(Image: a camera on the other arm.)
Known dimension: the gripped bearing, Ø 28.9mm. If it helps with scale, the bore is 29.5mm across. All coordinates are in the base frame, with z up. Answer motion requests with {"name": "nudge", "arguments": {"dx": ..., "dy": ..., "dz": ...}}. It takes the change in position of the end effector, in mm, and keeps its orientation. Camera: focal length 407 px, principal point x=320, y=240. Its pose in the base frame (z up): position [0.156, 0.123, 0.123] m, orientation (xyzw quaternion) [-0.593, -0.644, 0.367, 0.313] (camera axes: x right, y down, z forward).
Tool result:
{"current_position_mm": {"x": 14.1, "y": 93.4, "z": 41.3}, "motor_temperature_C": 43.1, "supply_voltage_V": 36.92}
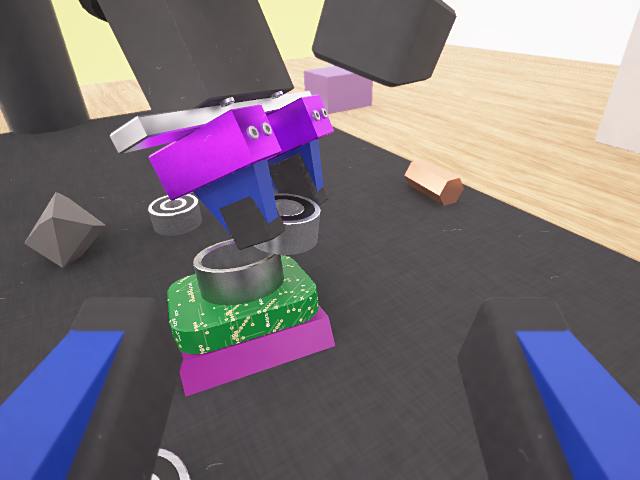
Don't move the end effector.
{"name": "nudge", "arguments": {"dx": 0.0, "dy": 0.0, "dz": 0.0}}

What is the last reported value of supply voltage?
36.92 V

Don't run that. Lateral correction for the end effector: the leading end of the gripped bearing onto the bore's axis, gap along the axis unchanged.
{"name": "nudge", "arguments": {"dx": 5.5, "dy": -19.2, "dz": -0.9}}
